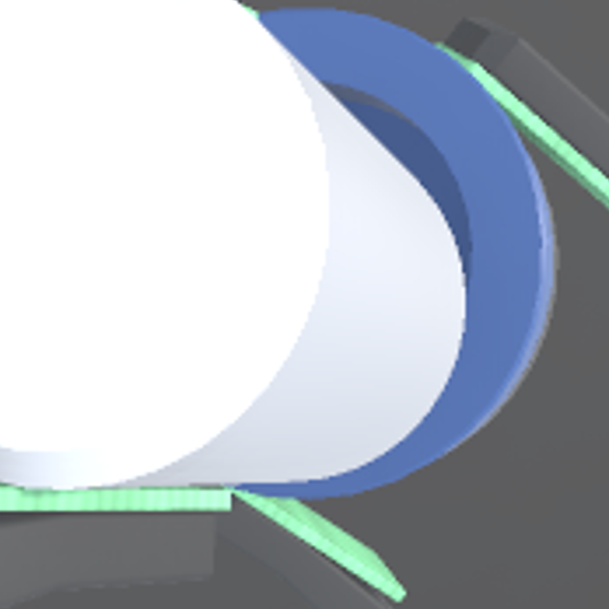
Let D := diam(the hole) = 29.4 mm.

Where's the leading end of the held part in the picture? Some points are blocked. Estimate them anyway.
x=294, y=307
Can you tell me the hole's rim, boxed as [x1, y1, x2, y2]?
[130, 80, 471, 427]
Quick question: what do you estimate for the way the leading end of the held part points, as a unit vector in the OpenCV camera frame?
[0.23, 0.04, 0.97]
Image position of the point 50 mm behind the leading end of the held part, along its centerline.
x=109, y=234
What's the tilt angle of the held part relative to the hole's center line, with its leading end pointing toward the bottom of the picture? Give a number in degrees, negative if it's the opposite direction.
4
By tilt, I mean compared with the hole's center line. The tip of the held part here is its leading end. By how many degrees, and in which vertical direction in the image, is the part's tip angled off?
4° down
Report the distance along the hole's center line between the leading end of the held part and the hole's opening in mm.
Unclear when looking along the axis: about 0 to 13 mm. A look from the side would settle it.
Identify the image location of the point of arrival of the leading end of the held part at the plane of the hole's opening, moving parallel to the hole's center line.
x=302, y=307
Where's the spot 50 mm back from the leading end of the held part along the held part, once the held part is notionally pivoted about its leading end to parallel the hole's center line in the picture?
x=138, y=291
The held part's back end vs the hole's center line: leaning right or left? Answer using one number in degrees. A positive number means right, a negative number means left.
-2
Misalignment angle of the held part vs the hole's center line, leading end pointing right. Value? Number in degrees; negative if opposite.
2
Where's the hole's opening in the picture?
x=298, y=254
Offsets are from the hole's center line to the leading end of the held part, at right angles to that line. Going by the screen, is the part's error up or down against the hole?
The error is down on the screen.
